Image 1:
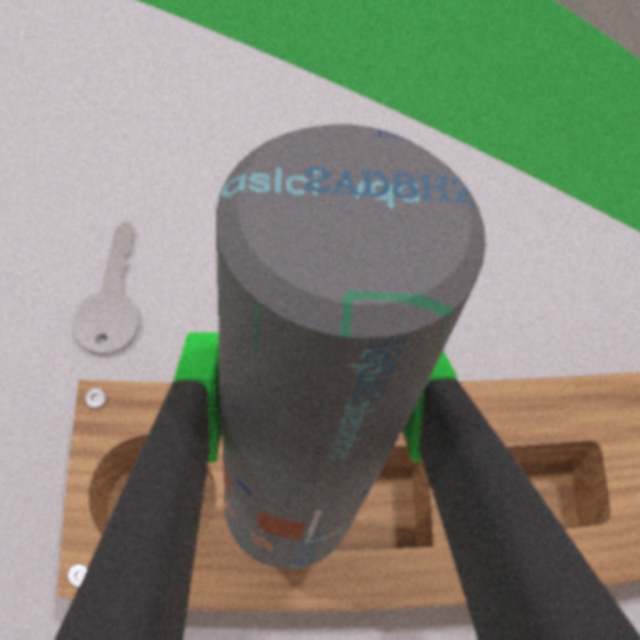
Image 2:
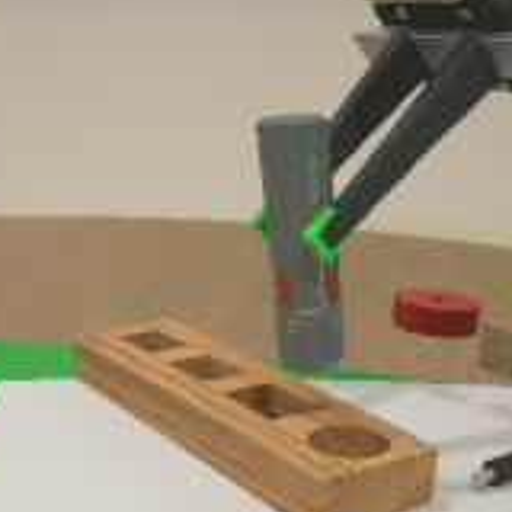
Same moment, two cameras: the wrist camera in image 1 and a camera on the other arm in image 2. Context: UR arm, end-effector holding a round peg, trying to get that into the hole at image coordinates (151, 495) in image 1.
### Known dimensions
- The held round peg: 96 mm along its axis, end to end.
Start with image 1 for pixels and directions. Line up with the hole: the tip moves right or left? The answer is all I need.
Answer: Left
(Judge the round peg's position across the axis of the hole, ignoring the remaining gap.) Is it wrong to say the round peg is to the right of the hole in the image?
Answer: No
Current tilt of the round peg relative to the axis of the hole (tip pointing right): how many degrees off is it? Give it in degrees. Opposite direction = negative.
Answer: -3
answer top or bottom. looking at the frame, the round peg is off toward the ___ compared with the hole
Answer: bottom
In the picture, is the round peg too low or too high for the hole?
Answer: It's too low in the picture.
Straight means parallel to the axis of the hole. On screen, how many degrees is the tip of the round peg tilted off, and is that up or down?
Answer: 6°, down
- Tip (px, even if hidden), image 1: (287,511)
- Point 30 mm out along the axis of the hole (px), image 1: (127,465)
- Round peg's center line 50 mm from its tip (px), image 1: (310,413)
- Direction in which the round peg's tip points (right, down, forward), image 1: [-0.05, 0.63, 0.78]
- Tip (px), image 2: (312,361)
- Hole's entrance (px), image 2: (348,441)
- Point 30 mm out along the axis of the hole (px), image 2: (354,364)
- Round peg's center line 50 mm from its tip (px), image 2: (302,236)
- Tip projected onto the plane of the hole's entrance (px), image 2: (309,410)
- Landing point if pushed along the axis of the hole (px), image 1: (286,526)
